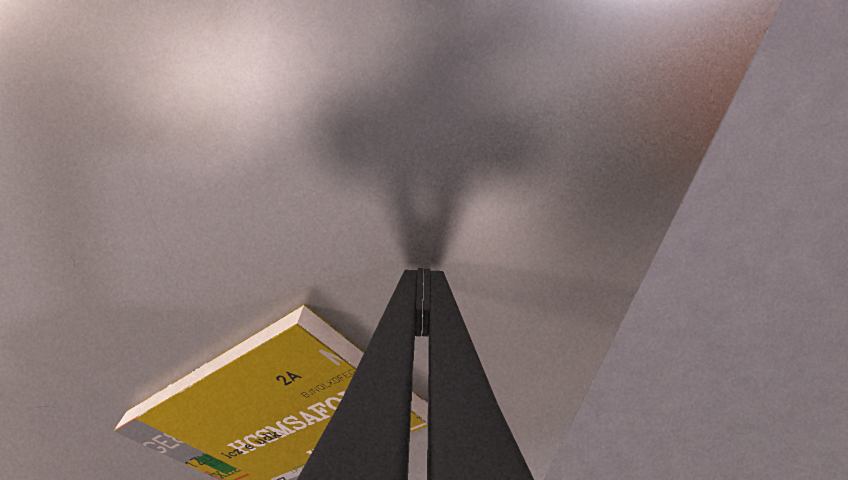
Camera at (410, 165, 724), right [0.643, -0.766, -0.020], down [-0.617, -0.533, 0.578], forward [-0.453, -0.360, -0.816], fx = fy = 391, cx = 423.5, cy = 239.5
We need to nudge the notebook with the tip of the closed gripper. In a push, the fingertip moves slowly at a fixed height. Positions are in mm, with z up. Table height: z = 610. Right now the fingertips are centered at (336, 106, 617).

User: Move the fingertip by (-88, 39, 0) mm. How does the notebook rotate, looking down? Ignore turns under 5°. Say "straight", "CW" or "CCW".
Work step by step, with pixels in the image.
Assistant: The push goes from (423, 281) to (222, 353).
In the image, it goes mostly left.
The center of mass is at (271, 417).
The push's line passes above the center of mass.
Pushing left, above the center of mass, turns it counterclockwise.
Answer: CCW
